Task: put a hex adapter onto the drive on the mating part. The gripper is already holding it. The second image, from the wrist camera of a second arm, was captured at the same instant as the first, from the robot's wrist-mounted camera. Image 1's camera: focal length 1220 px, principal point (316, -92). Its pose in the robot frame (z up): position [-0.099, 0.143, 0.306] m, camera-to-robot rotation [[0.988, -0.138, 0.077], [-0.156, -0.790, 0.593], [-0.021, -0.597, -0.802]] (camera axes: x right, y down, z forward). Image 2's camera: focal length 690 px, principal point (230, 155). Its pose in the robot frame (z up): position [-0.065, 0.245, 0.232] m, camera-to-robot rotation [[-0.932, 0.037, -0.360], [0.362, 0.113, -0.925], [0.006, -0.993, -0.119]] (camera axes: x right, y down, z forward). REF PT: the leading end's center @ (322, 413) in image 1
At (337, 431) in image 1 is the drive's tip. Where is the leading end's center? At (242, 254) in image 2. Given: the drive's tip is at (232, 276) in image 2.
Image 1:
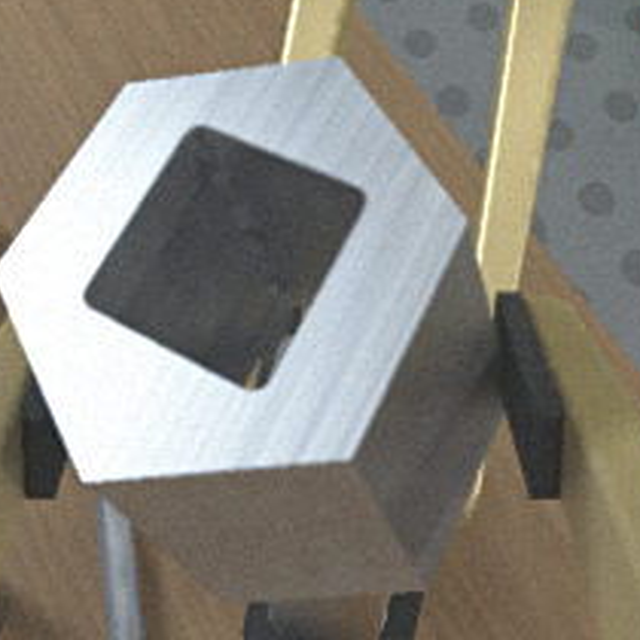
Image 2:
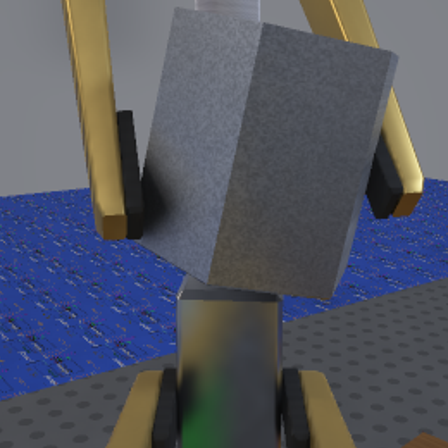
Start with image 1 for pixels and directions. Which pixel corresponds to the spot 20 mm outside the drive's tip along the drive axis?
(338, 343)

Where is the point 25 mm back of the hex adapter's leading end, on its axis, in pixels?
(236, 268)

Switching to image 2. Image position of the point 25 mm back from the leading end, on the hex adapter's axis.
(286, 56)

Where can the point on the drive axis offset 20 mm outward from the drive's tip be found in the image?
(233, 117)

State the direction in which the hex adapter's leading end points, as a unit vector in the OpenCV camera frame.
[-0.21, 0.97, 0.16]

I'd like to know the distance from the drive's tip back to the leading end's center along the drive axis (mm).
2.8 mm

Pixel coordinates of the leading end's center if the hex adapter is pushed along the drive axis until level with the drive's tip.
(242, 276)

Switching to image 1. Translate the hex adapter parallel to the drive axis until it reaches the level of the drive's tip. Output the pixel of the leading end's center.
(322, 424)

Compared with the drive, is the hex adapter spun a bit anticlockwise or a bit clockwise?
clockwise

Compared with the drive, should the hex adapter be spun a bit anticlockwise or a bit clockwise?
anticlockwise

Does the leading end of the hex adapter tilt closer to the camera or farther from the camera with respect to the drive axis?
Closer

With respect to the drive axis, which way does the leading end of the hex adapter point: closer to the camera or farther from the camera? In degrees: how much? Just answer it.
Closer, 4°

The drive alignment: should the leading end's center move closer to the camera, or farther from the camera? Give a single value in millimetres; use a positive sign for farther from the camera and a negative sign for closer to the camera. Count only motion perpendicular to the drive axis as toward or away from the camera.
-0.5

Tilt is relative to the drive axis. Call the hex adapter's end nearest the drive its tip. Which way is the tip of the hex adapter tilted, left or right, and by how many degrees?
Right, 11 degrees

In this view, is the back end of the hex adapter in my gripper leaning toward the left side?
Yes

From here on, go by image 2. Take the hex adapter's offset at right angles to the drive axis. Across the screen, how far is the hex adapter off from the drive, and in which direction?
1.2 mm to the right

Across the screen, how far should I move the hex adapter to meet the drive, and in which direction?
1.2 mm to the left
